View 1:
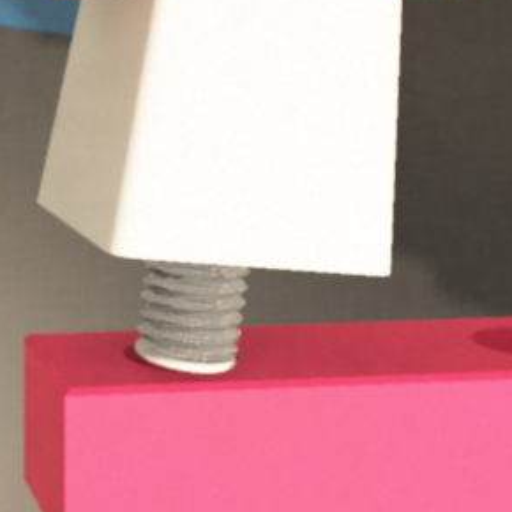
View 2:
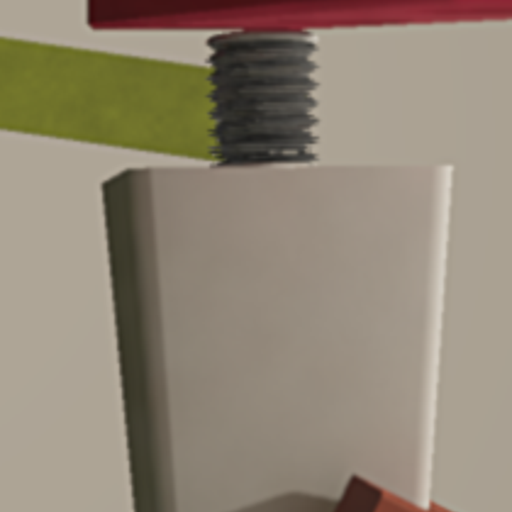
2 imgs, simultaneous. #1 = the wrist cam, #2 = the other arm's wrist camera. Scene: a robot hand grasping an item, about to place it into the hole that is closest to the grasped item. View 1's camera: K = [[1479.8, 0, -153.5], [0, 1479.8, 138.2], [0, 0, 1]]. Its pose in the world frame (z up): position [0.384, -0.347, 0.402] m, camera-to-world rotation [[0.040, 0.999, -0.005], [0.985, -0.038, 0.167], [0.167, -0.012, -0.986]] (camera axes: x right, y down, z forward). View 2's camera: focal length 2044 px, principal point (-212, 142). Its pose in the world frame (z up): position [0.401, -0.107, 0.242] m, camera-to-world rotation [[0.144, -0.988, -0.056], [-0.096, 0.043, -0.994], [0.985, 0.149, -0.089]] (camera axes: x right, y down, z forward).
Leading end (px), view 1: (184, 358)
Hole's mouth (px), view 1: (180, 354)
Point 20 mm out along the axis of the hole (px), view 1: (183, 156)
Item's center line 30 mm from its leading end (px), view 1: (225, 52)
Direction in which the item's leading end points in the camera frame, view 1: [-0.10, 0.99, 0.13]
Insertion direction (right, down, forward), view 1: [0.02, 0.99, 0.14]
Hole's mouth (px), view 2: (223, 28)
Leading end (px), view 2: (261, 36)
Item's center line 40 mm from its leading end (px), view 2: (271, 493)
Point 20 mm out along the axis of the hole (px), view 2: (221, 255)
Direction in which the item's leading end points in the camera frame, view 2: [0.00, -1.00, 0.07]
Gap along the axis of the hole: 0.7 mm
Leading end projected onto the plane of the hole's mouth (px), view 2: (261, 28)
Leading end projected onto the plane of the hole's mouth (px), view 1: (184, 364)
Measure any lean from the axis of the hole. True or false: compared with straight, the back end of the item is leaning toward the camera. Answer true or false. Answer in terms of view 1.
false
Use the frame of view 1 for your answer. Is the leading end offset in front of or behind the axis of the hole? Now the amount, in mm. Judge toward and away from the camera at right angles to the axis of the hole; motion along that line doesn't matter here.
In front, 3.5 mm
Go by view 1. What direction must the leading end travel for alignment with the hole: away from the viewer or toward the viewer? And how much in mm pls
Away, 3.5 mm
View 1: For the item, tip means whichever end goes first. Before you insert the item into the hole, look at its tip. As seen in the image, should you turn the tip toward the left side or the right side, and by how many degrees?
The right side, 6 degrees
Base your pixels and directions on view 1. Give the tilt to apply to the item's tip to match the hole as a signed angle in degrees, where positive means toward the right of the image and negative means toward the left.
+6°
